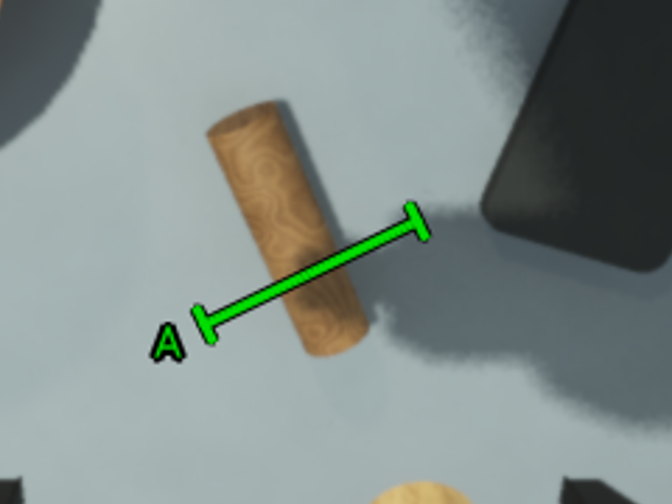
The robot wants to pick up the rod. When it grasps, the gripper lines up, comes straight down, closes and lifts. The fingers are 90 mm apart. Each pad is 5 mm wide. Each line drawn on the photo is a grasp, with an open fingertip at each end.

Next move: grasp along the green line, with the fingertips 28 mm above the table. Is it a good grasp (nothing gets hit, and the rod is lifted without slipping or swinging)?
No.
